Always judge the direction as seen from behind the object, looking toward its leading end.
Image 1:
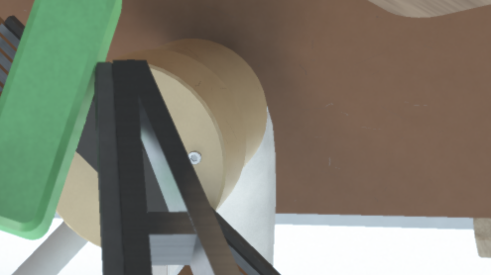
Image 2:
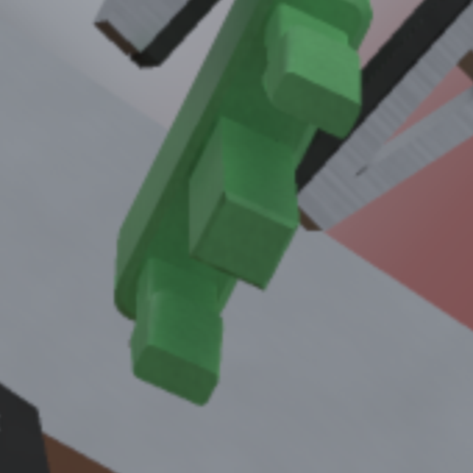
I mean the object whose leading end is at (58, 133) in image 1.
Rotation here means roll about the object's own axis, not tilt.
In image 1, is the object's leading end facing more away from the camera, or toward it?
Away

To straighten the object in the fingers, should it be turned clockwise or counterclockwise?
Counterclockwise

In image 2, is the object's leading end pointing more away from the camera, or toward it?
Toward
